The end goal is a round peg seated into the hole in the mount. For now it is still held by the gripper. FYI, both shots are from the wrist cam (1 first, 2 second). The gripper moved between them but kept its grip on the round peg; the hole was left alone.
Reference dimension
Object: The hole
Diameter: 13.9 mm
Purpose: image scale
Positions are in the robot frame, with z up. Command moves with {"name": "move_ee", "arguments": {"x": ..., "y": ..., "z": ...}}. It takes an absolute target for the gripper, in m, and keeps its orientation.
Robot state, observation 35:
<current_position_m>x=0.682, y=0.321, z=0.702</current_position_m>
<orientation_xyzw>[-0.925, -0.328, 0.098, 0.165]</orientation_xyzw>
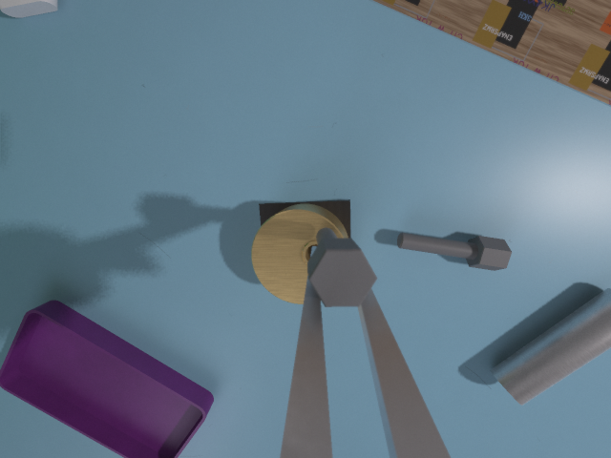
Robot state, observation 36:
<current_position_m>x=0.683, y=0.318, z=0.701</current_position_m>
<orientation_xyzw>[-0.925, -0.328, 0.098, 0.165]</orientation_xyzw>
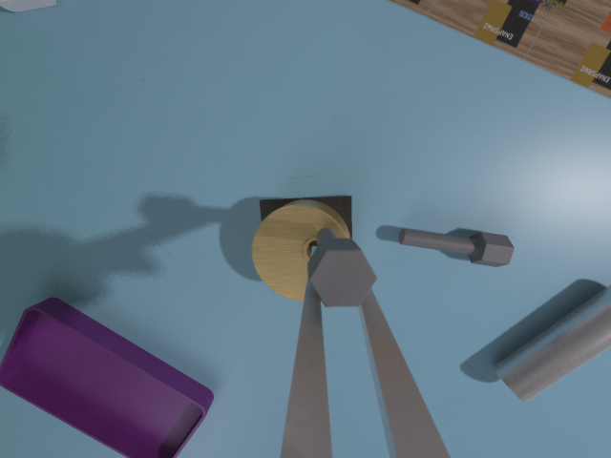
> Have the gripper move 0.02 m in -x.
{"name": "move_ee", "arguments": {"x": 0.663, "y": 0.318, "z": 0.701}}
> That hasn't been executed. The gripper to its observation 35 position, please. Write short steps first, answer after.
Now at x=0.683, y=0.318, z=0.701
Move by x=-0.001, y=0.003, z=0.001
x: 0.683 - 0.001 = 0.682
y: 0.318 + 0.003 = 0.321
z: 0.701 + 0.001 = 0.702
Answer: {"name": "move_ee", "arguments": {"x": 0.682, "y": 0.321, "z": 0.702}}
